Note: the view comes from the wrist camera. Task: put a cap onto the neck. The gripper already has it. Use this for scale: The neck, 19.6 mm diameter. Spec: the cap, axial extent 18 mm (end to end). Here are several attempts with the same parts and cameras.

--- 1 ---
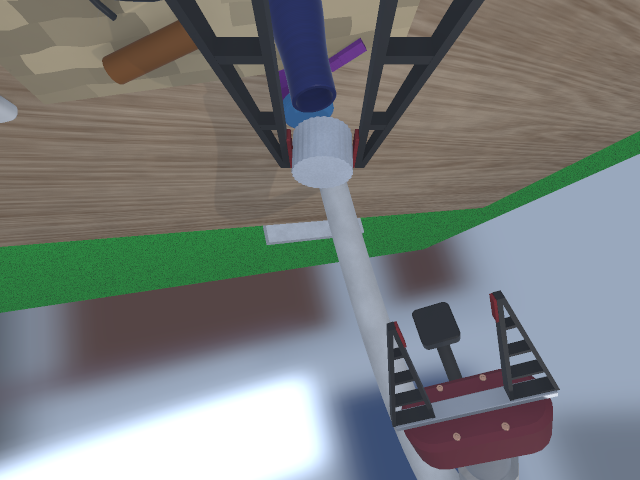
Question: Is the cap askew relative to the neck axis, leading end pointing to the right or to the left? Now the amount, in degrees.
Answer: 10° right
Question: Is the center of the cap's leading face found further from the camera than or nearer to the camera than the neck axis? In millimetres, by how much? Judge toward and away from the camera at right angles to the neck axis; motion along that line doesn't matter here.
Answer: 5 mm further
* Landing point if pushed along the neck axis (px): [315, 106]
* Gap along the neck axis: 15 mm

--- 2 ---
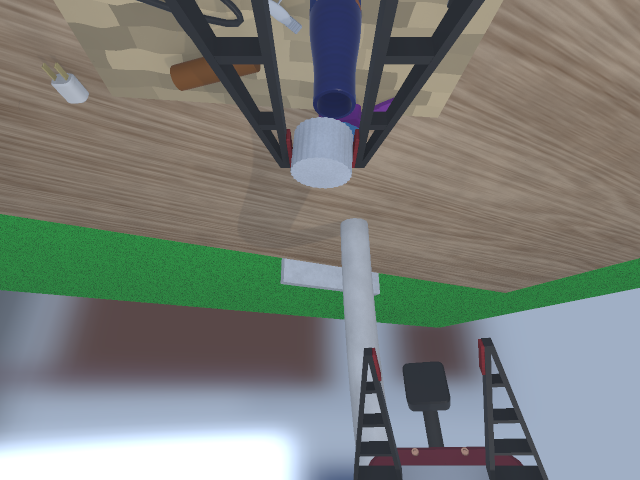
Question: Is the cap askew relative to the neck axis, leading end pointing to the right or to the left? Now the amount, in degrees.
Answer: 2° right
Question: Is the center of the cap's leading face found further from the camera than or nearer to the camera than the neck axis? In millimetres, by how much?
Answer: 2 mm nearer
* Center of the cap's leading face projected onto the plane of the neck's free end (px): [324, 102]
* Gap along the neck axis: 18 mm

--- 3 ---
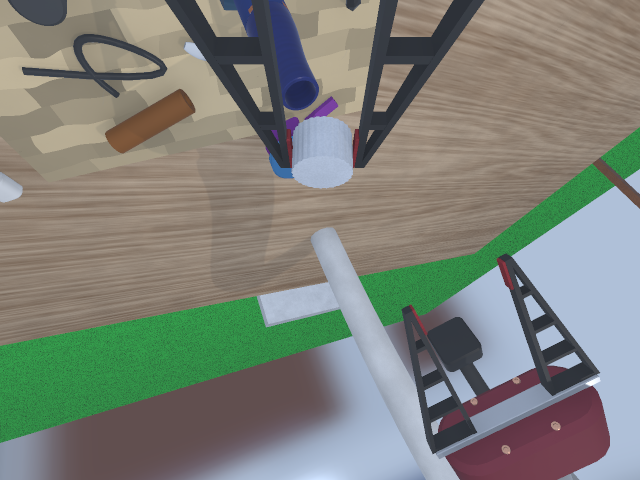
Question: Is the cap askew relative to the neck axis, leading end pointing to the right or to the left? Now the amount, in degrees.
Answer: 20° right
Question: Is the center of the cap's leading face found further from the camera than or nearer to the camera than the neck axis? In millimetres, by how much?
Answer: 5 mm nearer
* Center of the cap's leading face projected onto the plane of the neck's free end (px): [299, 85]
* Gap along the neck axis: 32 mm

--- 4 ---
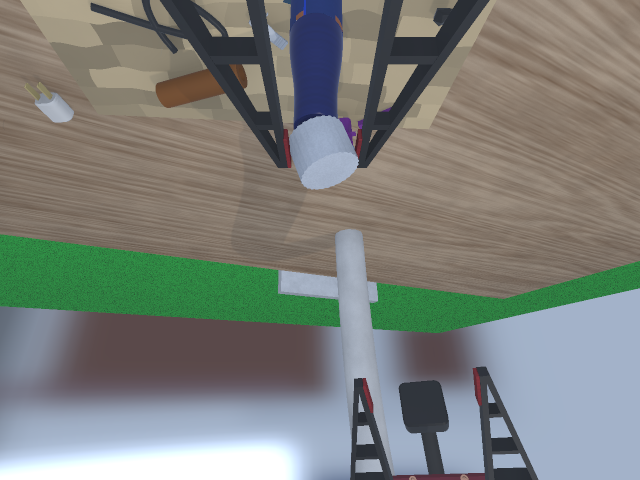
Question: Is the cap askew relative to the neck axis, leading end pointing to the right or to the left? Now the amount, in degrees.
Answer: 19° left
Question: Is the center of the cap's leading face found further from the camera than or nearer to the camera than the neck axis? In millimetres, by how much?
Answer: 0 mm
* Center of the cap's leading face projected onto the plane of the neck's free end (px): [315, 129]
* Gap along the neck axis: 4 mm

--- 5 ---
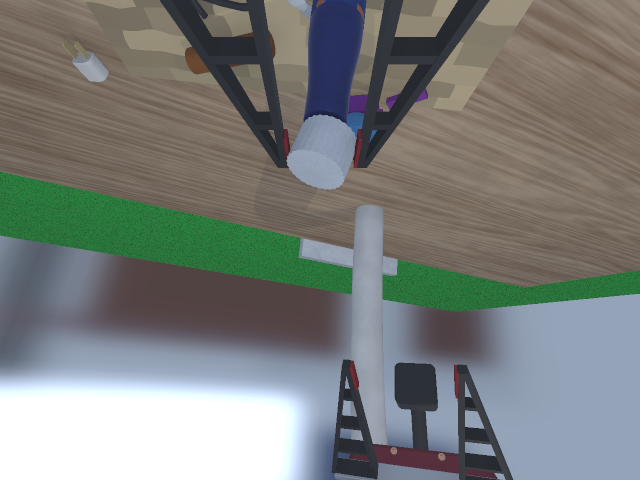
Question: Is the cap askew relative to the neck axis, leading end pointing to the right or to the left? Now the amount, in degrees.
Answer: 14° right
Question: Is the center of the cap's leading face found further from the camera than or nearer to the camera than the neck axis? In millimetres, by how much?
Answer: 2 mm nearer
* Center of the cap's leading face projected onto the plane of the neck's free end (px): [331, 122]
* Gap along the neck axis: 8 mm

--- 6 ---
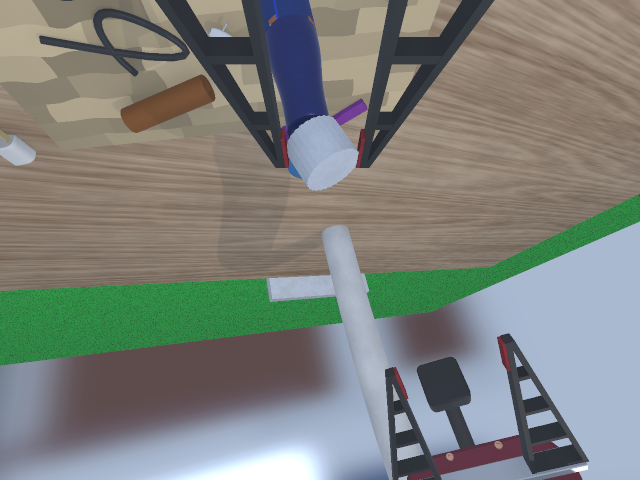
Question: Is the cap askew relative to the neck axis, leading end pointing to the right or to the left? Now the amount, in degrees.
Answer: 20° left
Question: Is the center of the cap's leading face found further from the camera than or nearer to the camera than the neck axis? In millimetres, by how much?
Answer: 0 mm
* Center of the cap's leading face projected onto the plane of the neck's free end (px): [309, 130]
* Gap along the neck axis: 4 mm

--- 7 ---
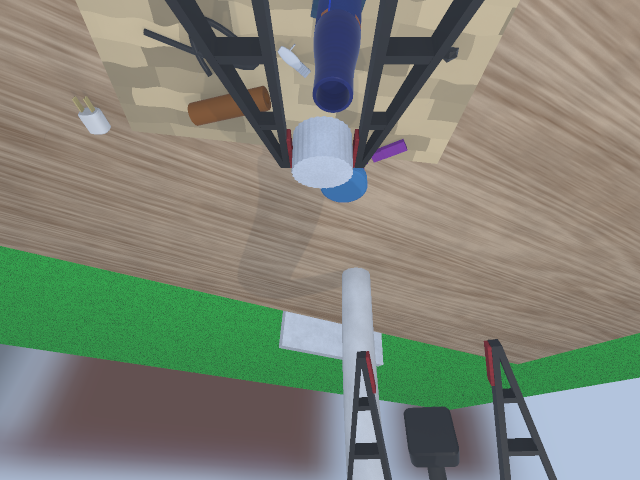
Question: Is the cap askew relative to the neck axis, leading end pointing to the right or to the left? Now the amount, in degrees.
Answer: 4° left
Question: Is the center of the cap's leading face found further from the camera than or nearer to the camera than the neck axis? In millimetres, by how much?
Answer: 0 mm
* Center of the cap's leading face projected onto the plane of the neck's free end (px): [326, 95]
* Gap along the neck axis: 28 mm

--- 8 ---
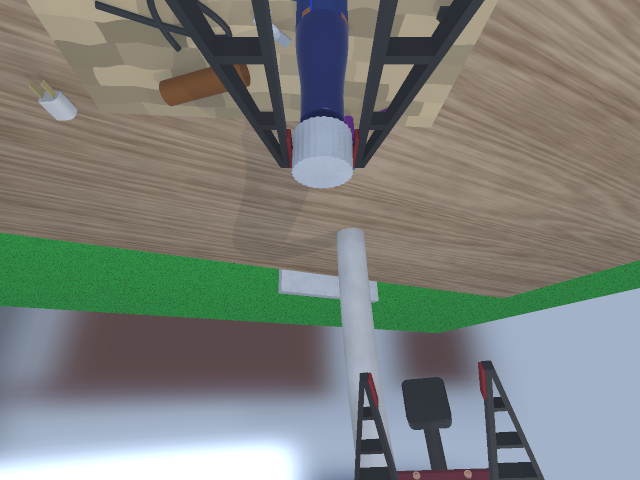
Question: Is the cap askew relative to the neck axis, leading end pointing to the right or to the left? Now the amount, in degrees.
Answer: 0°
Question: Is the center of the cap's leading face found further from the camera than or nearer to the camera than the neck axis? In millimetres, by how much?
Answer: 0 mm
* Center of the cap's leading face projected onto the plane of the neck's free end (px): [322, 124]
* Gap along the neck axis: 7 mm
